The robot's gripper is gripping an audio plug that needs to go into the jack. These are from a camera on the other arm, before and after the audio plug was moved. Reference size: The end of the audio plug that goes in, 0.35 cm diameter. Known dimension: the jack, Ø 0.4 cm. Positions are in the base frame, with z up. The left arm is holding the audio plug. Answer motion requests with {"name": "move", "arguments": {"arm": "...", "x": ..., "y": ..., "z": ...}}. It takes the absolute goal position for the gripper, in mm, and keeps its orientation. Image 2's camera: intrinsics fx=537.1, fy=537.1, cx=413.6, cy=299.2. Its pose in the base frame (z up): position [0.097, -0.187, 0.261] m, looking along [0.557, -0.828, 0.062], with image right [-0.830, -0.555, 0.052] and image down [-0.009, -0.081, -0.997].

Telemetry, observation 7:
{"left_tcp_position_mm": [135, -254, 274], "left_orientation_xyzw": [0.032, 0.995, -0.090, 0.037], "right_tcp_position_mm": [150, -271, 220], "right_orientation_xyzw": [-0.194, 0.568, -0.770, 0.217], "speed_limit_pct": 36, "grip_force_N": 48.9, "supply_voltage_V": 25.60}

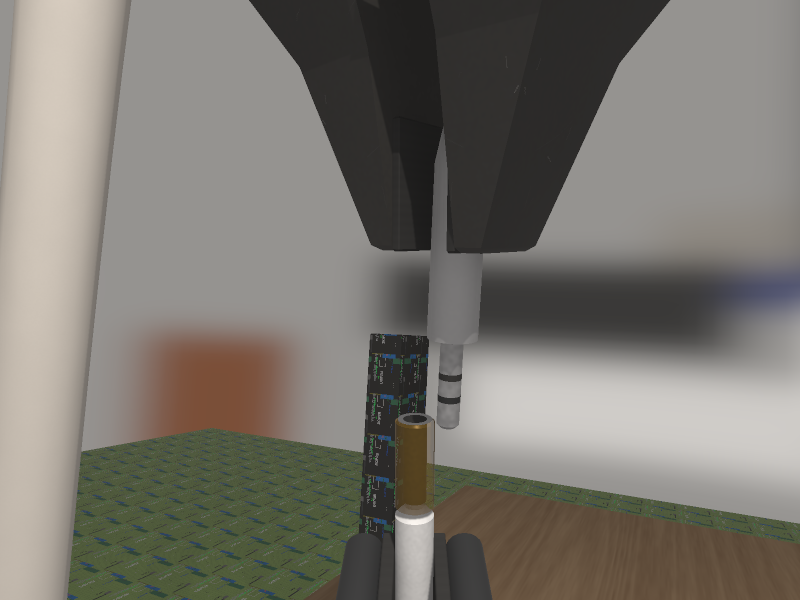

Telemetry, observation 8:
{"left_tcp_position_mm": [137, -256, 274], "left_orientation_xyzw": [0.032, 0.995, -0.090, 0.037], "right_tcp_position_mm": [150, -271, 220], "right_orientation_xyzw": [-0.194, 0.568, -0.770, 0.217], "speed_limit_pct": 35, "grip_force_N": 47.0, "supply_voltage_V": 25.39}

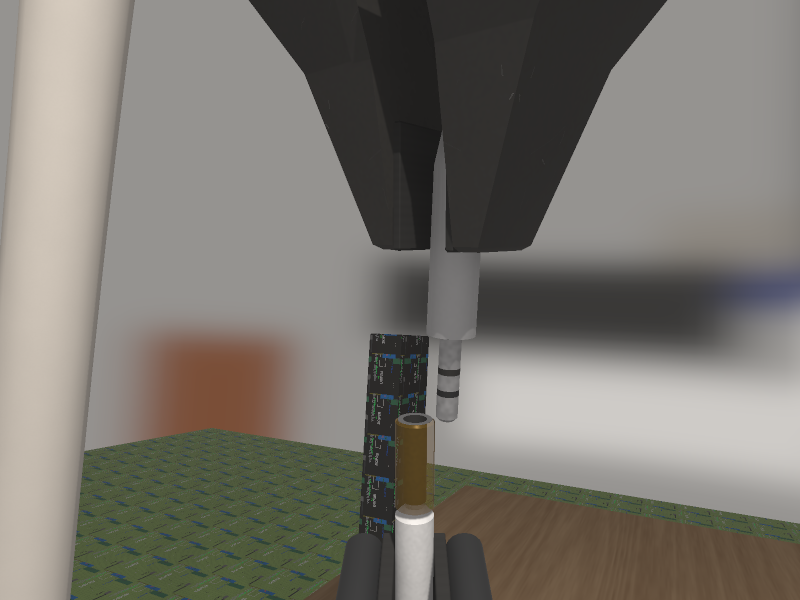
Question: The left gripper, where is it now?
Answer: [137, -256, 274]

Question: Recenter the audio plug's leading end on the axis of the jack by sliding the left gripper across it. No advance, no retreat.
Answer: {"name": "move", "arguments": {"arm": "left", "x": 142, "y": -255, "z": 274}}
